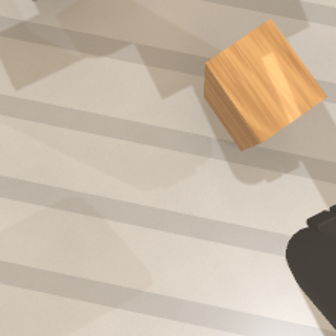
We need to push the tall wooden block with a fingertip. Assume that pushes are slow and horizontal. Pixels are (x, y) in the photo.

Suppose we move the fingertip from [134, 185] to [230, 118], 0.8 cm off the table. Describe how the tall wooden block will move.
It slides along with almost no turn.

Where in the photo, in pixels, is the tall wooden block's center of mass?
[253, 96]
